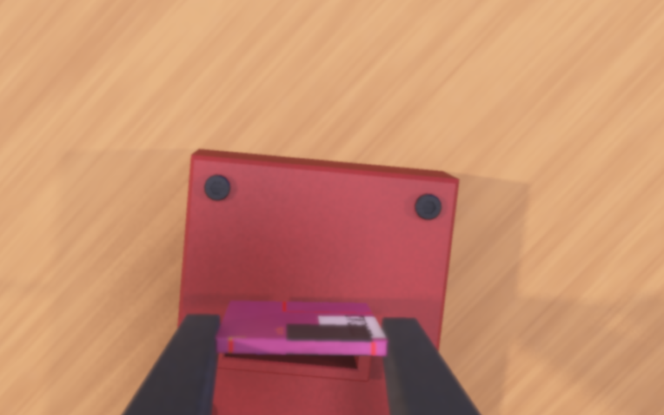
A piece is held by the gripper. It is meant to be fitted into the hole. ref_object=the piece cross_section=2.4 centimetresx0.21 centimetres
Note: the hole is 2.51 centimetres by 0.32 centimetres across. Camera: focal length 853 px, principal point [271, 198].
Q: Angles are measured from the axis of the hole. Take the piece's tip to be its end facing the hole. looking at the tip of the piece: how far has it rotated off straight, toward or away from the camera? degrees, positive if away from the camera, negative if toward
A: +5°
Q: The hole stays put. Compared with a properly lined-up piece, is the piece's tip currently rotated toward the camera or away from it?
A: The tip is rotated 5° away from the camera.
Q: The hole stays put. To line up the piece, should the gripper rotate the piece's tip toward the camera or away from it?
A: Rotate the tip 5° toward the camera.
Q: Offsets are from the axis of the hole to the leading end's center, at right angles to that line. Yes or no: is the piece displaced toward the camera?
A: Yes
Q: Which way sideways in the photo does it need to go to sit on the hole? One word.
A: left
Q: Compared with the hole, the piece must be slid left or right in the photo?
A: Left
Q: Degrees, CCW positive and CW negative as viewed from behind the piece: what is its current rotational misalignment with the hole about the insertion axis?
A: 4°
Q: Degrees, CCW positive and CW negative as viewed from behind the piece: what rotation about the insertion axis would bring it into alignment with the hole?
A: -4°
